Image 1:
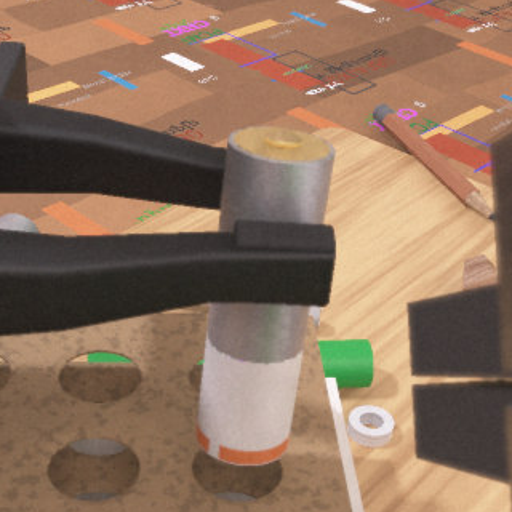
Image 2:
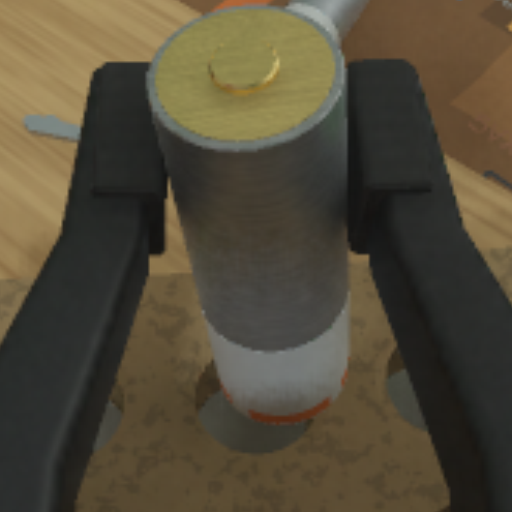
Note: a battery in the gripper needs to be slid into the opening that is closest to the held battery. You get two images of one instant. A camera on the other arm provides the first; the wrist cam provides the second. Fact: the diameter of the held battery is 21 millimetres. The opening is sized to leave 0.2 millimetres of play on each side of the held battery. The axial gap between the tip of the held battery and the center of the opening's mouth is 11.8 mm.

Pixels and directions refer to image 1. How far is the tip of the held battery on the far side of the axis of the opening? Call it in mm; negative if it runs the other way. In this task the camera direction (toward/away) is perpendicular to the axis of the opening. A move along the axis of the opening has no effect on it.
-3.4
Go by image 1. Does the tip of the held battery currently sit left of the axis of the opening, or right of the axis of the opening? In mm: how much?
right, 0.4 mm
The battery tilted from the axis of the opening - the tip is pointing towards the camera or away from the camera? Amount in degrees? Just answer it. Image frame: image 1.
towards, 8.1 deg
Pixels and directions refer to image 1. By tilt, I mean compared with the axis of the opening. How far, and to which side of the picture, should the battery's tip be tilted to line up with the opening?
1.8° to the right
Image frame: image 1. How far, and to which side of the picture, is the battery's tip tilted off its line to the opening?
1.8° to the left
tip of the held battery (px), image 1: (241, 439)
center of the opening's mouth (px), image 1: (237, 465)
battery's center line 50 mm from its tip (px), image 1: (269, 237)
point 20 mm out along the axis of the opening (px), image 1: (243, 401)
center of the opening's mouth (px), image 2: (257, 394)
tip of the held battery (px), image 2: (283, 367)
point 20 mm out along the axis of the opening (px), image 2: (265, 347)
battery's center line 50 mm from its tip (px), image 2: (260, 185)
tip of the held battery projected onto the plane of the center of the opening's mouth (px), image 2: (277, 393)
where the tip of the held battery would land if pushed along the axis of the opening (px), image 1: (238, 476)
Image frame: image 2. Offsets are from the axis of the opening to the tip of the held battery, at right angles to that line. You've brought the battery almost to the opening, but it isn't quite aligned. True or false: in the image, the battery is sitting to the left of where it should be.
False
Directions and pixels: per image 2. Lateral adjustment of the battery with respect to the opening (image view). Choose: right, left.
Left
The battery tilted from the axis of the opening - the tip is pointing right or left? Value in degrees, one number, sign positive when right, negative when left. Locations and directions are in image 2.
8.2
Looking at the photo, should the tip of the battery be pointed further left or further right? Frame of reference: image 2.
It should be pointed further left.
